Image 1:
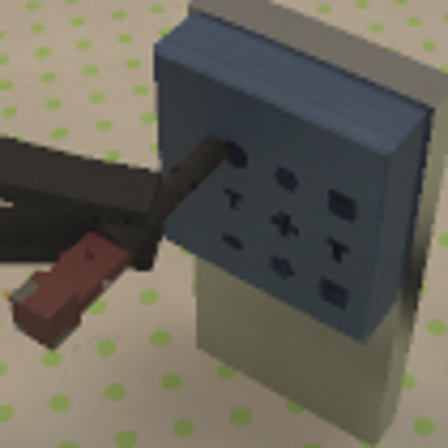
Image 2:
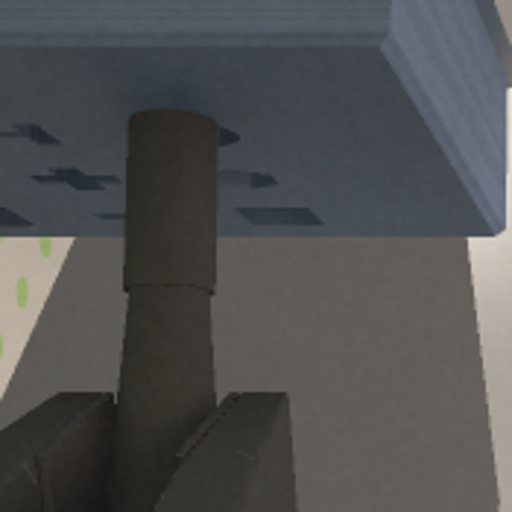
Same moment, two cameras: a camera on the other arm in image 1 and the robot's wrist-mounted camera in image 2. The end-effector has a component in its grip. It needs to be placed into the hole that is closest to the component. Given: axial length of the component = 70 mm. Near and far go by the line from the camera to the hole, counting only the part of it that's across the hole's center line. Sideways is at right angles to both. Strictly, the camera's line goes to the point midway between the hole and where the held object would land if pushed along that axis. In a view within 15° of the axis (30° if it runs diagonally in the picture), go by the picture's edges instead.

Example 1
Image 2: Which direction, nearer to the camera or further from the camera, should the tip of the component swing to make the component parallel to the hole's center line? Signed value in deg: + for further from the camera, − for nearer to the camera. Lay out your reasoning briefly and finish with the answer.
Tip at (173, 121)
20 mm back along its center line: (168, 354)
If it were straight, that would be at (163, 354)
The difference has a component of 0.1 px further from the camera
At about 1.78 px/mm, that's 0.1 / 1.78 = 0.1 mm
Its rear end leans asin(0.1 / 20) = 0° that way
Final answer: 0

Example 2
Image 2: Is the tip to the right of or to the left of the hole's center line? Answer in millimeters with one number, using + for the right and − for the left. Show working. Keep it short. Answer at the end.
Tip at (173, 121), hole at (191, 134)
Gap along the axis ≈ 0.2 mm
Pushed straight in, it lands at (173, 118)
Its miss has a component of 18.3 px to the left
Scale that way ≈ 12.17 px/mm
Offset = 18.3 / 12.17 = 1.5 mm
Final answer: -1.5

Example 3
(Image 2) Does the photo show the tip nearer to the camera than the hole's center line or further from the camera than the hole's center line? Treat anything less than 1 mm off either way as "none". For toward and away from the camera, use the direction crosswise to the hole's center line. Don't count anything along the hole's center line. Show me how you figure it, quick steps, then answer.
Image 2: tip at (173, 121), hole at (191, 134)
Image 1: tip at (216, 147), hole at (233, 154)
Let g be the gap along the axis, d the offset away from image 2's camera, and s the offset to the right in image 2
s ≈ -1.5 mm
In image 2 it looks -1.1 mm out along the axis: 0.97 g + 0.26 d = -1.1
In image 1 it looks -4.3 mm across the axis (down is positive): 0.97 d - 0.25 s = -4.3
Solving: g = 0.2 mm, d = -4.8 mm
Final answer: Nearer

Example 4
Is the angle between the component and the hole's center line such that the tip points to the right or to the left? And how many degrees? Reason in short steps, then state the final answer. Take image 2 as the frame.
Tip at (173, 121)
20 mm back along its center line: (168, 354)
If it were straight, that would be at (163, 354)
The difference has a component of 4.2 px to the right
At about 12.58 px/mm, that's 4.2 / 12.58 = 0.3 mm
Its rear end leans asin(0.3 / 20) = 1° that way, so its tip points to the left
Final answer: Left, 1 deg
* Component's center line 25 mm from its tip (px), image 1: (156, 204)
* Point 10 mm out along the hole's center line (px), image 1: (210, 177)
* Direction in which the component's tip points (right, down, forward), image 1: [0.59, -0.58, 0.56]
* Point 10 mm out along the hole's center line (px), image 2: (186, 246)
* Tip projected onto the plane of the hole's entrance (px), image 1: (217, 146)
